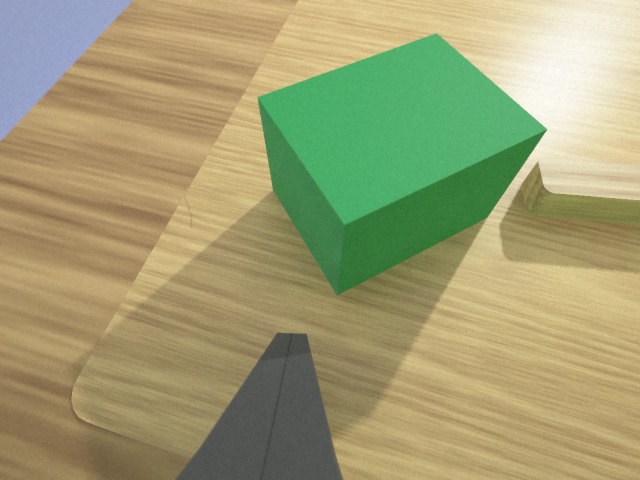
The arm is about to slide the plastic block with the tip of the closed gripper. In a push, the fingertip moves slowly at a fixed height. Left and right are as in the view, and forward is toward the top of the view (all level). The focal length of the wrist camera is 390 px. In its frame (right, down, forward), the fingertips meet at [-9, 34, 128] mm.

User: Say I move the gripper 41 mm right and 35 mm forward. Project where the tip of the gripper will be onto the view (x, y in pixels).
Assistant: [405, 250]

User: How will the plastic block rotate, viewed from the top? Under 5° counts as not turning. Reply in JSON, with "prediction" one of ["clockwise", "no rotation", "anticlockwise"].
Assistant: {"prediction": "no rotation"}

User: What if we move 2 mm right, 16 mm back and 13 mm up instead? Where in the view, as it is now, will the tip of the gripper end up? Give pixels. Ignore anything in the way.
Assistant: [295, 389]

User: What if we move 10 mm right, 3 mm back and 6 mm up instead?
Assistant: [321, 350]
